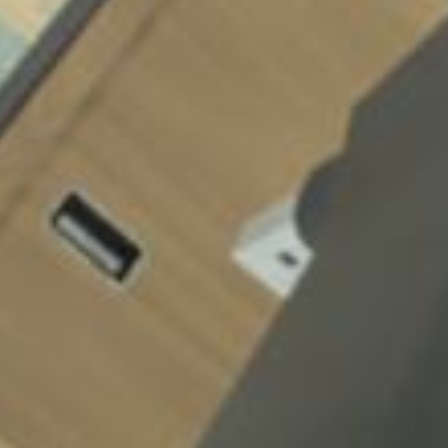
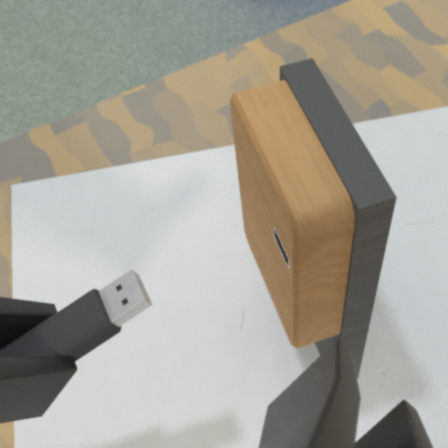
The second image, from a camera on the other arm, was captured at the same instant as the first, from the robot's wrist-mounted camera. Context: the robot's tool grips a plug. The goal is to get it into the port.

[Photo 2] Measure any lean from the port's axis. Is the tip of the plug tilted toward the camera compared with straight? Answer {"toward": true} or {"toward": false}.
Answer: {"toward": true}

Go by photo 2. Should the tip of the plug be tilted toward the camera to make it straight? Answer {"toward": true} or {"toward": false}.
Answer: {"toward": false}

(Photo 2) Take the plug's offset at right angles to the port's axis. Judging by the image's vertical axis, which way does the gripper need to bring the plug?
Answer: Down

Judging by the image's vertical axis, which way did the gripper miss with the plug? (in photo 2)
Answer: Up

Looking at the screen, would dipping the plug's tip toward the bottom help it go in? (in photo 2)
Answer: Yes

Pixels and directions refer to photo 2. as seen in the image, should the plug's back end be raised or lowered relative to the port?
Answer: it should be raised.
